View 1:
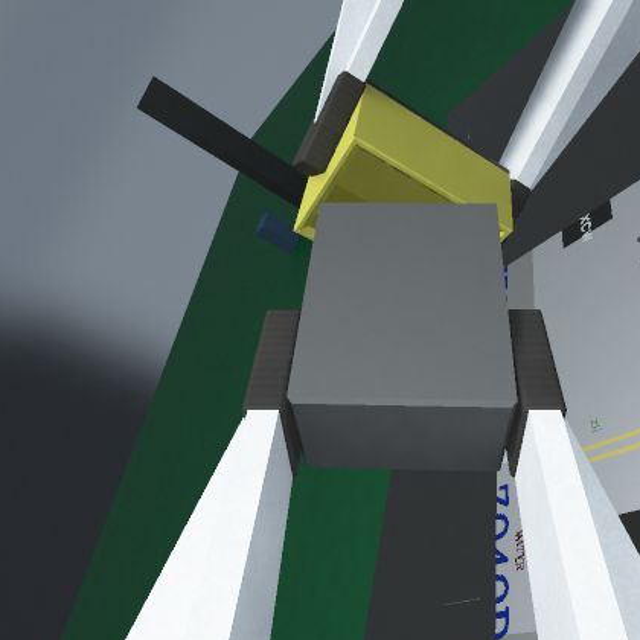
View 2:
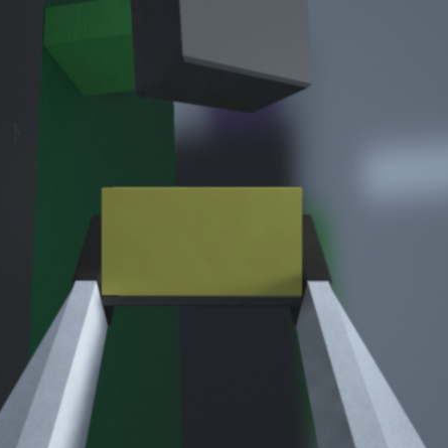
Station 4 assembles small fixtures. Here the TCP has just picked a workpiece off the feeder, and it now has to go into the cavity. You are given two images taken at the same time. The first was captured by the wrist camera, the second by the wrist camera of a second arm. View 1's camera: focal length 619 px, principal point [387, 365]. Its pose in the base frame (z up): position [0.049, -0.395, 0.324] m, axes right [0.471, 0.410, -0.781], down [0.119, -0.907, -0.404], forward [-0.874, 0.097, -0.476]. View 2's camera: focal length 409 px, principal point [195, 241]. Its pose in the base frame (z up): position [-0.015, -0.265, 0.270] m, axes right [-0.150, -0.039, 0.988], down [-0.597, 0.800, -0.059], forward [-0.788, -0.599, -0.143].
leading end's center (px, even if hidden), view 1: [407, 242]
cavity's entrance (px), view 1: [400, 231]
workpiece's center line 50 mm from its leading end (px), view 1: [401, 434]
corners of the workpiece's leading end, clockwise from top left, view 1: [324, 203], [492, 204], [482, 277], [334, 276]
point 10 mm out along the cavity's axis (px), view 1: [397, 256]
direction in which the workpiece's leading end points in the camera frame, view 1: [0.04, -0.79, 0.61]
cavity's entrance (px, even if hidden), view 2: [201, 195]
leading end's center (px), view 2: [224, 92]
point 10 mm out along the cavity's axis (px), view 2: [201, 159]
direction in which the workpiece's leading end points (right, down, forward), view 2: [0.06, 1.00, 0.00]
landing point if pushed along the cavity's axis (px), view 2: [224, 188]
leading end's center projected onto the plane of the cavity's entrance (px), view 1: [414, 181]

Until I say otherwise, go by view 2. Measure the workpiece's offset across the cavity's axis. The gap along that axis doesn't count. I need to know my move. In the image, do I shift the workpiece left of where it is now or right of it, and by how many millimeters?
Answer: Left of it, 6.0 mm

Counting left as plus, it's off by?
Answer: -6.0 mm

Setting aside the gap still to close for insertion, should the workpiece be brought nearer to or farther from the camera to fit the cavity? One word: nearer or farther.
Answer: farther

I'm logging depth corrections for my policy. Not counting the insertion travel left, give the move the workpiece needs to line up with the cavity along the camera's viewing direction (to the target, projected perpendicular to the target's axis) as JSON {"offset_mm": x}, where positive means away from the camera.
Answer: {"offset_mm": 14.9}

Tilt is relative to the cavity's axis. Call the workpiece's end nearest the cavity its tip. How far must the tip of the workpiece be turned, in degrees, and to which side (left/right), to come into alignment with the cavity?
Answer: 3 degrees, left

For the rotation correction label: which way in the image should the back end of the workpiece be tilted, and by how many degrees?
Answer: Right, 3°

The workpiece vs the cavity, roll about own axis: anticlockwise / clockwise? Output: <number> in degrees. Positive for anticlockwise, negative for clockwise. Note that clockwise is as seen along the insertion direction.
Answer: 33
